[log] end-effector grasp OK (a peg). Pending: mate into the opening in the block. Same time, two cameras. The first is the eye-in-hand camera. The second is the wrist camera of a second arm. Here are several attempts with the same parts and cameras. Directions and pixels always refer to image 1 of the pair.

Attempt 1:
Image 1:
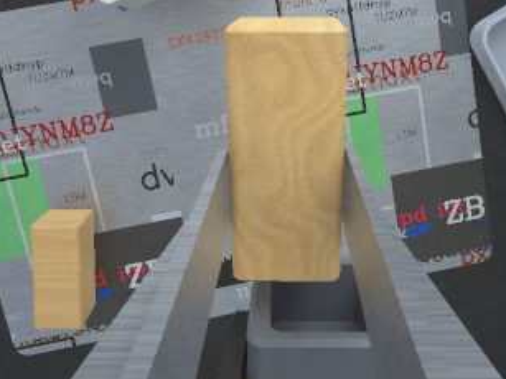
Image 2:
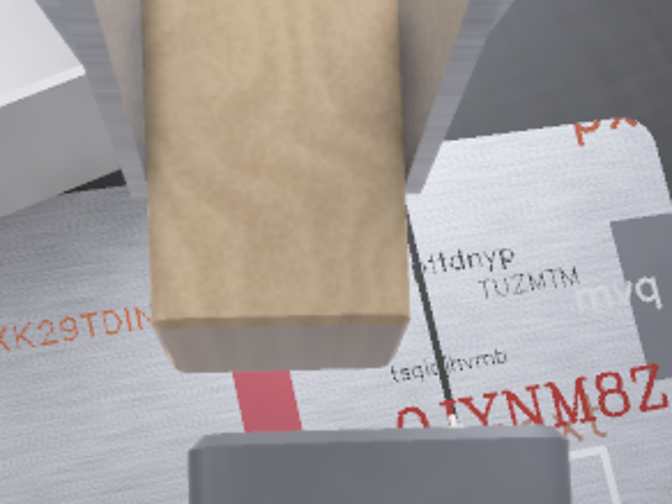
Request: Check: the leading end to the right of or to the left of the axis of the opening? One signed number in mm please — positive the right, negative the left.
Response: -10.9
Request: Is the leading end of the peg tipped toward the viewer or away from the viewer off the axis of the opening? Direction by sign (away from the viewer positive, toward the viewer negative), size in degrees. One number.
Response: 0
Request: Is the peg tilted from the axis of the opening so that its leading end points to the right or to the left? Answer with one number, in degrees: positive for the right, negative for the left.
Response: 0
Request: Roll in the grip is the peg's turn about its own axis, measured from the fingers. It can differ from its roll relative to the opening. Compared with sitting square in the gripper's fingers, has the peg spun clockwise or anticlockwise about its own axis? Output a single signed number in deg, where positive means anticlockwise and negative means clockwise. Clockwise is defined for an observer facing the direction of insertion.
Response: -1
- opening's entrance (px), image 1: [320, 294]
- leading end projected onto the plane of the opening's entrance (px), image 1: [287, 288]
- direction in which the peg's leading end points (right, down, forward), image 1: [0.00, 0.96, 0.27]

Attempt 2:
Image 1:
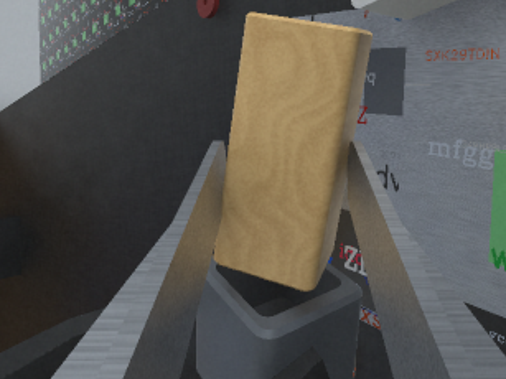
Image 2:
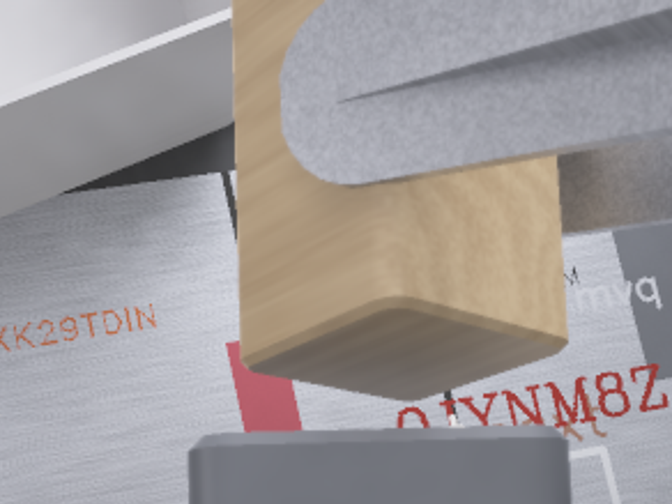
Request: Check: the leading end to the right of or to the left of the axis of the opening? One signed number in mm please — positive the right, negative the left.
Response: -0.7
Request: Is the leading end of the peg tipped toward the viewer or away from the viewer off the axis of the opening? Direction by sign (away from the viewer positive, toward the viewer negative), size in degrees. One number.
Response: -4
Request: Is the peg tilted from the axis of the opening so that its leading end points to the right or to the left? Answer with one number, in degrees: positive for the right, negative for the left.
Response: -5
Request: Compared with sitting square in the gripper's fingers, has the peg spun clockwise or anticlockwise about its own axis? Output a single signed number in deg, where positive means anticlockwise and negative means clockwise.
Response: -17
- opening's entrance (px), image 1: [277, 274]
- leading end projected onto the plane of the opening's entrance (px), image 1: [274, 284]
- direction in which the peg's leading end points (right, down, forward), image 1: [-0.15, 0.97, 0.17]
